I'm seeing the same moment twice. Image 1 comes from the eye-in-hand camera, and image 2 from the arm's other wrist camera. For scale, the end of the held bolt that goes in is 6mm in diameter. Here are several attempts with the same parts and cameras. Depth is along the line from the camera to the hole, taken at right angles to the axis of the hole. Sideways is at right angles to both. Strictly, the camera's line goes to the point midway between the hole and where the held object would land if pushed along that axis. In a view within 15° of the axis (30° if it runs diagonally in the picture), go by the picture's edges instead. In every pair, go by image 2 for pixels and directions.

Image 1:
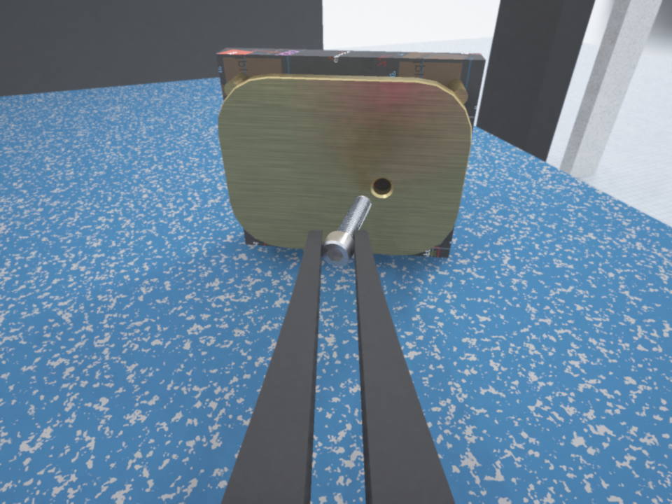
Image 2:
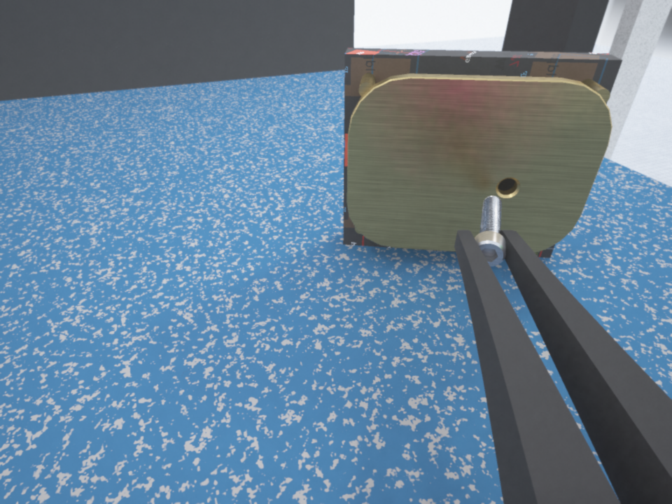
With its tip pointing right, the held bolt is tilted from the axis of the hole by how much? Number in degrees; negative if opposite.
11

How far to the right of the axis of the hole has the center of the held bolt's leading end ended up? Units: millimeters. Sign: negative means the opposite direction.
-6.5

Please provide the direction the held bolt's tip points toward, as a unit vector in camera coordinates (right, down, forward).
[0.31, -0.58, 0.75]

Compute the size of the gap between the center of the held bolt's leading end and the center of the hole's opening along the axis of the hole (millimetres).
7.0 mm

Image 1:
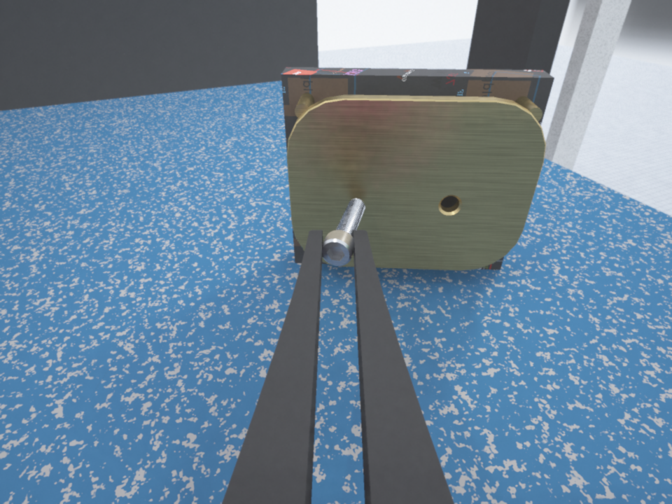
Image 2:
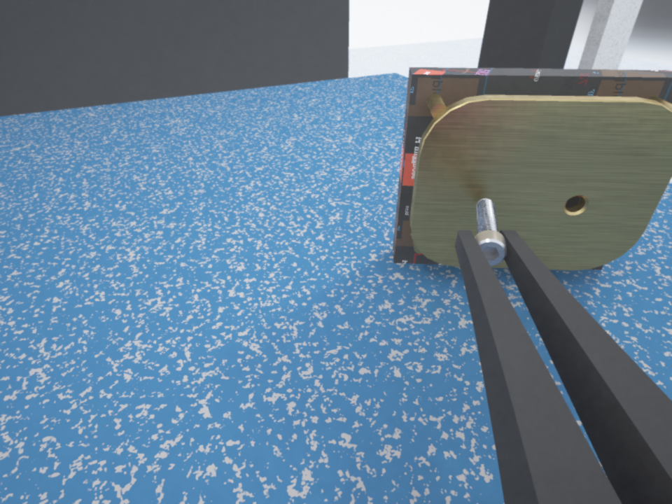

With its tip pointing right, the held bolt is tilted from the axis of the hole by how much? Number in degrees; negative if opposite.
7

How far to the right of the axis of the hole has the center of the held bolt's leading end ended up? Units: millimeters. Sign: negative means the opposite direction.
-24.2

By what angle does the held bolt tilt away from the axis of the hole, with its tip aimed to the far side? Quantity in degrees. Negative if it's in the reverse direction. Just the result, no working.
8

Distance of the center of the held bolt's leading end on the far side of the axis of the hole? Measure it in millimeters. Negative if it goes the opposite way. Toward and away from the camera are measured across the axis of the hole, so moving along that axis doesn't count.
-21.8

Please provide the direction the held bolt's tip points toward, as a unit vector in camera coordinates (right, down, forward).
[0.24, -0.54, 0.80]

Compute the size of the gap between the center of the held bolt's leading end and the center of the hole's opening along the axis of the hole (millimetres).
4.1 mm

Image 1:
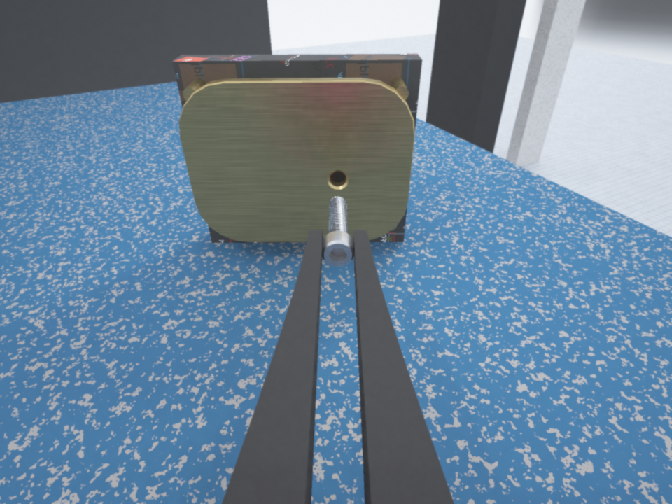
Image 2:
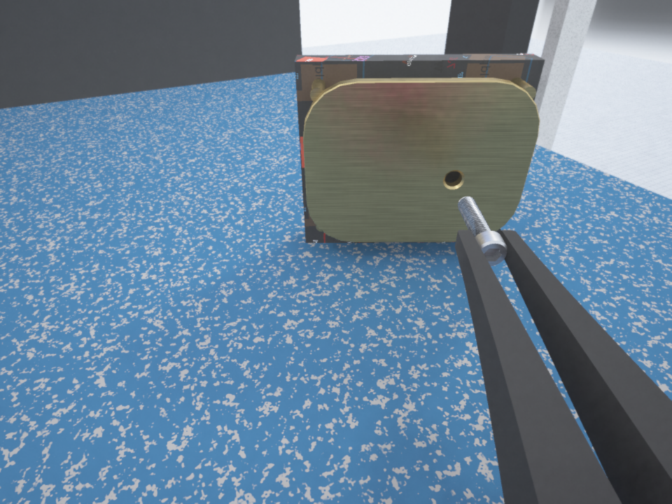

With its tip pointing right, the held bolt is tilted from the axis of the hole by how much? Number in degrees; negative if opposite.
0

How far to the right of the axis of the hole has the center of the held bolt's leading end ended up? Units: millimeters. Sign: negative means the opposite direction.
0.0

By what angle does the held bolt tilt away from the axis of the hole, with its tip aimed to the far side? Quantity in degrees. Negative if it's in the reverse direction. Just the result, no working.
0

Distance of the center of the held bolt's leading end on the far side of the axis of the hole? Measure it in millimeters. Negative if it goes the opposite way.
0.0

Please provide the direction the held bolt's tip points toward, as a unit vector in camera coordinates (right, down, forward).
[0.00, -0.58, 0.81]

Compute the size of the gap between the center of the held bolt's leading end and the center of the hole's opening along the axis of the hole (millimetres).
18.4 mm
